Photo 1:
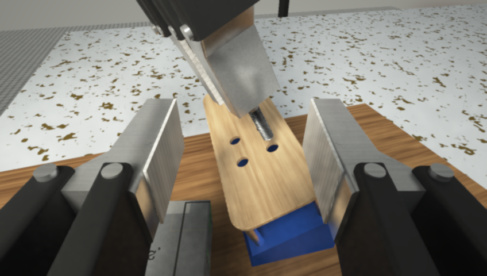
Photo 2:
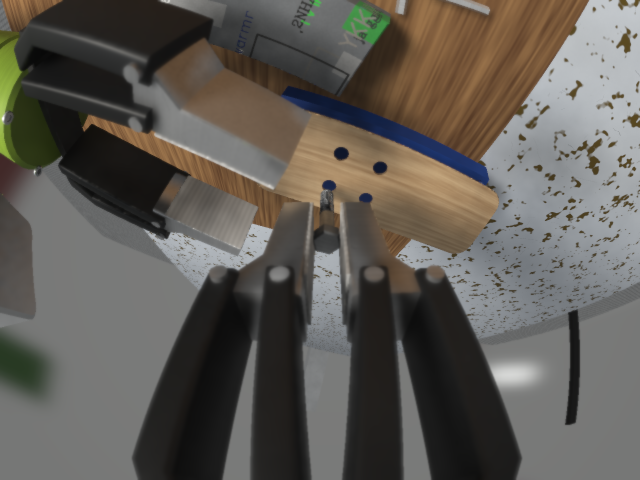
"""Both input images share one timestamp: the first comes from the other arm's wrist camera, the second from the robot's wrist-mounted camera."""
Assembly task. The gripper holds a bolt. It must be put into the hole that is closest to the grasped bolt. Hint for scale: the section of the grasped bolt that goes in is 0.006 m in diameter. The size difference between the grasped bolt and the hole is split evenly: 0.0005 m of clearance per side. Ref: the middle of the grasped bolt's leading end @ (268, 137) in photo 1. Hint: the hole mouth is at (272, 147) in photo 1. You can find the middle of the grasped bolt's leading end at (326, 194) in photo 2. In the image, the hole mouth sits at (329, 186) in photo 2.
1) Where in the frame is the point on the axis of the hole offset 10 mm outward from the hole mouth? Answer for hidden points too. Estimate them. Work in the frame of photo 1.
(265, 134)
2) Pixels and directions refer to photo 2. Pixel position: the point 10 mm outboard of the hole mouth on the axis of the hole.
(327, 195)
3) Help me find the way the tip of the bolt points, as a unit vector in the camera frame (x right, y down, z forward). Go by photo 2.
[0.00, -0.61, 0.79]
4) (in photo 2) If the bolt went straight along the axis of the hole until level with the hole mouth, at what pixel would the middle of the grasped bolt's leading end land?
(328, 187)
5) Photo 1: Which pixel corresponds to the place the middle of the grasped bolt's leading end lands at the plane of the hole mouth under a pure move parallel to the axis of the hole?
(273, 146)
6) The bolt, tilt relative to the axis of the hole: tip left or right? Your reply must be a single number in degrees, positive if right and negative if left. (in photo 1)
2
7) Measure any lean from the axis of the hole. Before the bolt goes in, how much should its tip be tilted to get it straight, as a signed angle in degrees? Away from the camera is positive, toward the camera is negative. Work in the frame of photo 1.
+5°
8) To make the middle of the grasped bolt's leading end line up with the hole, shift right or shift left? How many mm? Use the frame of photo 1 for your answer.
0.6 mm left
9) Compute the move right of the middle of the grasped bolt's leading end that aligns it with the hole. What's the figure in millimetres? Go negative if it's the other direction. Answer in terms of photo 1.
-0.6
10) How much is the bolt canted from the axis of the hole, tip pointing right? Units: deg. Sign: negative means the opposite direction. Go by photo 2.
-6
